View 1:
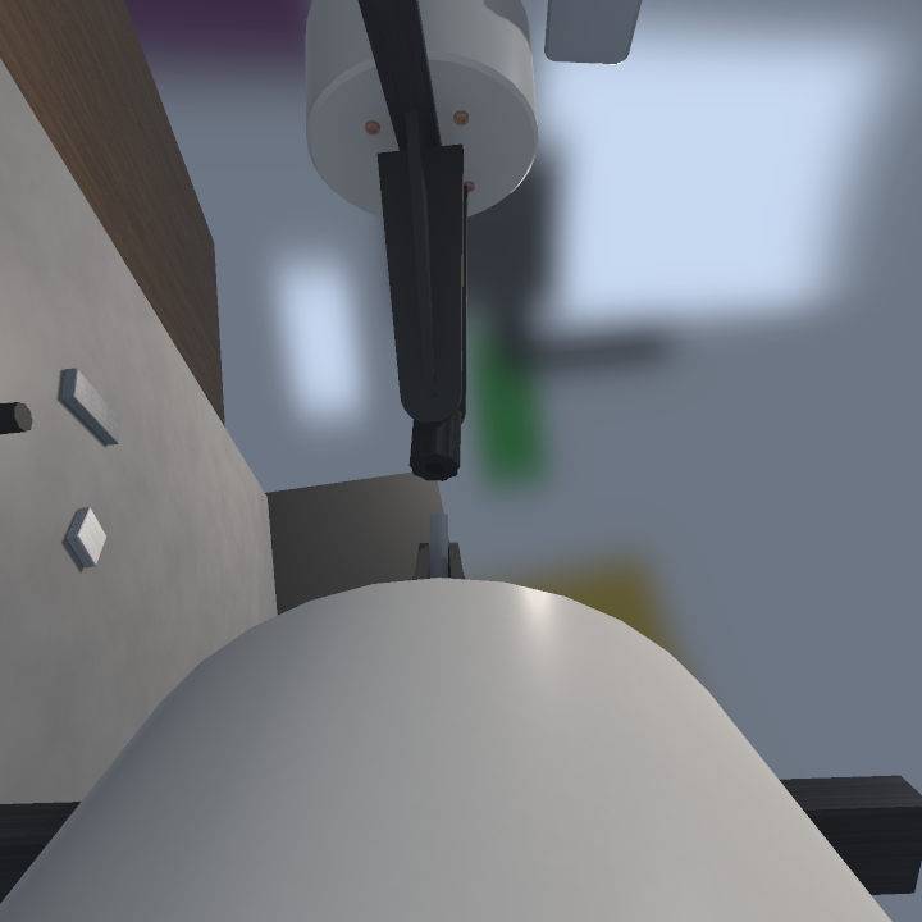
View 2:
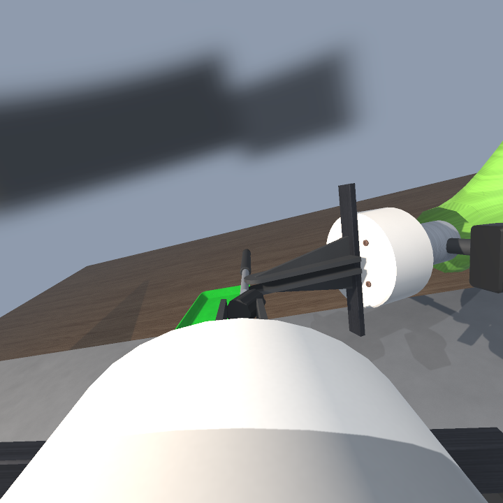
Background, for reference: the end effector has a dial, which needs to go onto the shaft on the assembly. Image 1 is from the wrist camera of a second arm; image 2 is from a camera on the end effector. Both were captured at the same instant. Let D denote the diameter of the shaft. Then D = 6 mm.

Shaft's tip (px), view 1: [438, 514]
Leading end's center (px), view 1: [434, 468]
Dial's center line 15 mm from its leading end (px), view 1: [436, 430]
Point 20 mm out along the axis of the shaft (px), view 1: [438, 453]
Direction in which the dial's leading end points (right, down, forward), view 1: [-0.02, 0.82, -0.57]
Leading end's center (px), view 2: [254, 300]
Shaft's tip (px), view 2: [244, 293]
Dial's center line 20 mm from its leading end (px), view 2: [239, 311]
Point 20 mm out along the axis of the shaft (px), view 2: [243, 303]
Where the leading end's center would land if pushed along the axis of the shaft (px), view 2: [253, 294]
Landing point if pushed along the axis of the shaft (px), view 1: [434, 513]
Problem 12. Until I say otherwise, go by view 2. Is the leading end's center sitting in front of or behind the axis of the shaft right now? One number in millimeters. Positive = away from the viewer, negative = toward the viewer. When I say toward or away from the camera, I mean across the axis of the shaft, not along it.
0
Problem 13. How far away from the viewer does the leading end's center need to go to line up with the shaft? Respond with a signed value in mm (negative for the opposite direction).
0
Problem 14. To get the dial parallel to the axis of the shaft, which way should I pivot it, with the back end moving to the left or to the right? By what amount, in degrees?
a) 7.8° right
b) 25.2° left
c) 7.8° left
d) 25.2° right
d
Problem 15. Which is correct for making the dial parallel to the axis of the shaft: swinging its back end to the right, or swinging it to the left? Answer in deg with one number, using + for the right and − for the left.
25.2
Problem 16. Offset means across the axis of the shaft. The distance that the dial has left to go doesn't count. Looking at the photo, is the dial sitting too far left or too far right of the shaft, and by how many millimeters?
Too far right, 6 mm
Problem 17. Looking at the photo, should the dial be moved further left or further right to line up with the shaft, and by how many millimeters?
Further left, 6 mm
